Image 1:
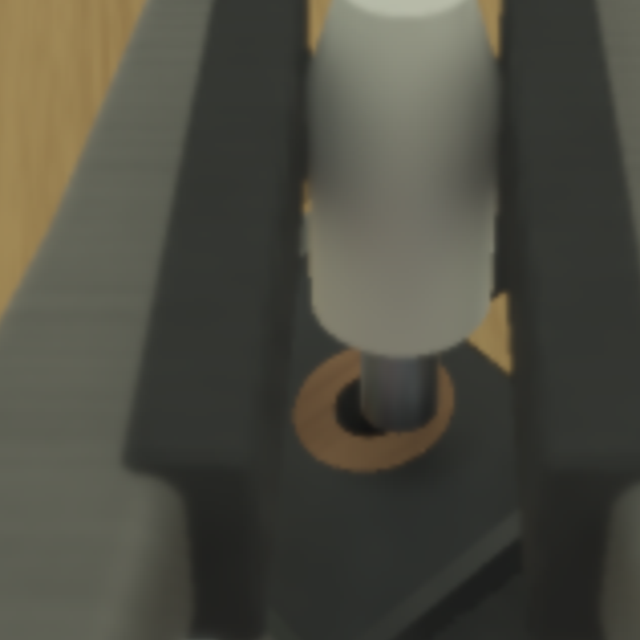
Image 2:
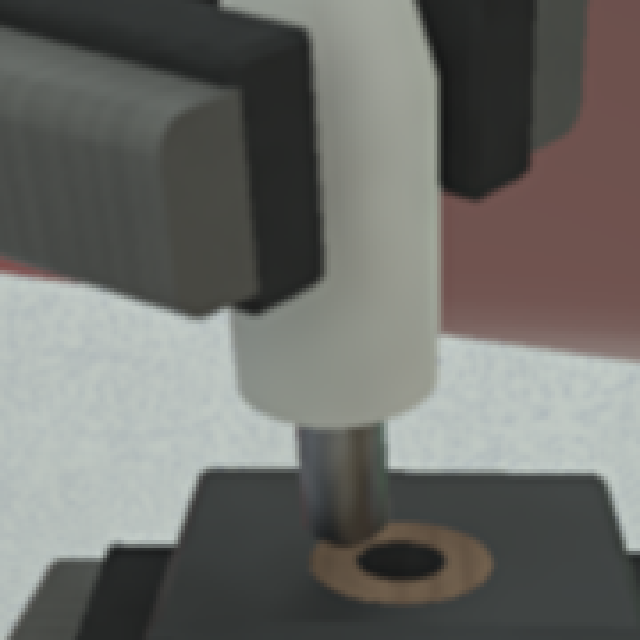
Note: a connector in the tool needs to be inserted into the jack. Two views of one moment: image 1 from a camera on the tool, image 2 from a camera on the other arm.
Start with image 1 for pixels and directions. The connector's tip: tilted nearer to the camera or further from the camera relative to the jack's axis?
nearer

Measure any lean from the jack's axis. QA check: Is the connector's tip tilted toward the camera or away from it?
The tip is tilted 3° toward the camera.

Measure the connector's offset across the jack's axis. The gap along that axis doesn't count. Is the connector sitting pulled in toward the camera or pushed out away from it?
Pulled in toward the camera, 3.1 mm.

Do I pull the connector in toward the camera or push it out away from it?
Push it out away from the camera, 3.1 mm.

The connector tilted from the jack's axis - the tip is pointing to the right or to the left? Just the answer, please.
left

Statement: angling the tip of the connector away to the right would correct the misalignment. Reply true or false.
true

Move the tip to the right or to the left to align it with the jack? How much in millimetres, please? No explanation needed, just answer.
left, 1.7 mm

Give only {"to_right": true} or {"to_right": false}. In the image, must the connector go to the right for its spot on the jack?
{"to_right": false}
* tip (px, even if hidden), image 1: (399, 412)
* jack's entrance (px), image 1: (373, 405)
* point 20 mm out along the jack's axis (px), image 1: (326, 203)
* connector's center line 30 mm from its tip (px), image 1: (404, 53)
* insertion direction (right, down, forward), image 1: [0.14, 0.78, 0.61]
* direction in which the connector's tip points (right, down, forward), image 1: [-0.01, 0.84, 0.55]
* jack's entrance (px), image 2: (401, 561)
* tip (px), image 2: (346, 529)
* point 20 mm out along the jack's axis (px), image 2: (405, 250)
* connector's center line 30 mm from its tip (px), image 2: (319, 41)
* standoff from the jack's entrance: 2.2 mm
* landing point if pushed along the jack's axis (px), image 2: (346, 560)
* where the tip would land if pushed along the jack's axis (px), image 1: (403, 432)
